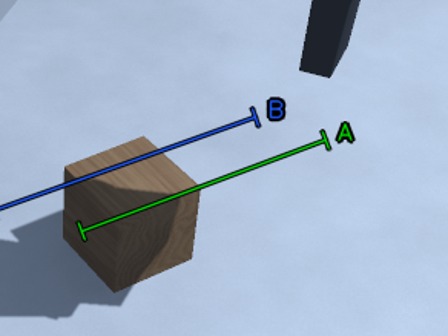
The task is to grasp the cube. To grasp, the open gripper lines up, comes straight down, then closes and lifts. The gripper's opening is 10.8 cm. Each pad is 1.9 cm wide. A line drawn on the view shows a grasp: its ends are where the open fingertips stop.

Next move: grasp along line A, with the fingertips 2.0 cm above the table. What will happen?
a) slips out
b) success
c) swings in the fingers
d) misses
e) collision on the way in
b
